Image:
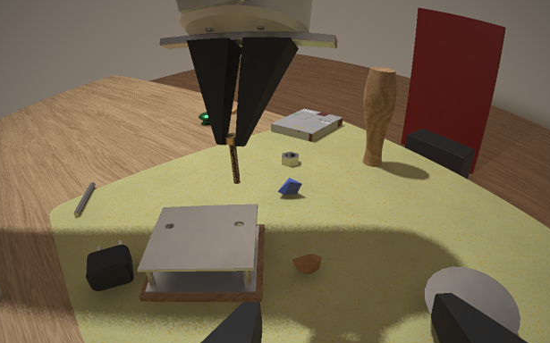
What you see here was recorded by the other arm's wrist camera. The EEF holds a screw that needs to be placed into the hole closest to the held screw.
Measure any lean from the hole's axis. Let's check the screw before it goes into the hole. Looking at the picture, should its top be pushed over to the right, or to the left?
Right
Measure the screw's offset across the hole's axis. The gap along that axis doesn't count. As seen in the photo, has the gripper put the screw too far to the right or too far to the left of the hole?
It has put it too far to the right.
